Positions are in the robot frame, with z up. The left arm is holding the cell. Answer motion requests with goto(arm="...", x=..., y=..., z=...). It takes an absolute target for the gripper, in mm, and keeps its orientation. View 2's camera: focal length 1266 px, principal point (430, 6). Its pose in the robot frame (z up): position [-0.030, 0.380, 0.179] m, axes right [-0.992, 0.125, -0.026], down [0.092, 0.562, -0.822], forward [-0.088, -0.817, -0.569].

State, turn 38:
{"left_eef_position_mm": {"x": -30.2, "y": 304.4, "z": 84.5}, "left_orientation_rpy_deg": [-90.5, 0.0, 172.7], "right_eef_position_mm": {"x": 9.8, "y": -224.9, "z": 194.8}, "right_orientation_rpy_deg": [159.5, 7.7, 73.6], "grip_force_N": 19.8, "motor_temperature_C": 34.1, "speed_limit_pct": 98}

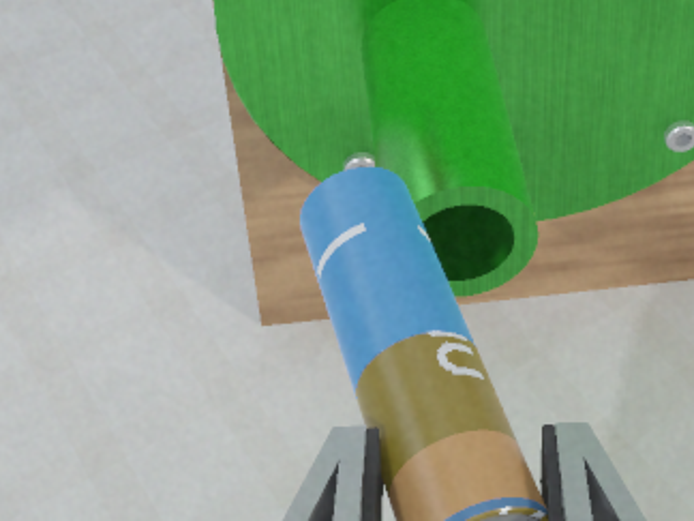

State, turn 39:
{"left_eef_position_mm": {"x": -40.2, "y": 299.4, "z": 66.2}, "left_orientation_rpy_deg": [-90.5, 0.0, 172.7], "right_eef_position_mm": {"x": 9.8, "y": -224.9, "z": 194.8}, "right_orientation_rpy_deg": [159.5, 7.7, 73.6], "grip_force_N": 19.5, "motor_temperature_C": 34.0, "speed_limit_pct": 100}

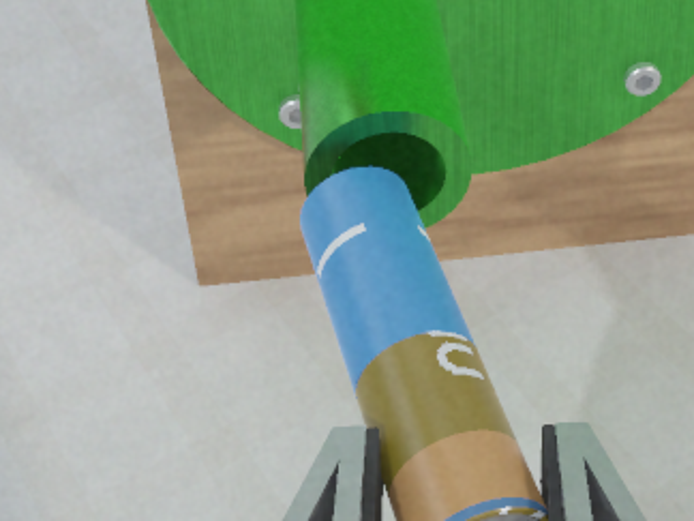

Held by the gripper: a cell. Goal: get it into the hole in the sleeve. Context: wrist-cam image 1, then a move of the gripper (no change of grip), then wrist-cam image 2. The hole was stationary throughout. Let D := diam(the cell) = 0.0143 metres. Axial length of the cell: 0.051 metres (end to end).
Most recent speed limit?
100%
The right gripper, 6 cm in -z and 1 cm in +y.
goto(arm="right", x=9.8, y=-214.9, z=134.8)
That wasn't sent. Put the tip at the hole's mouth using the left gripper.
goto(arm="left", x=-44.9, y=297.1, z=68.8)
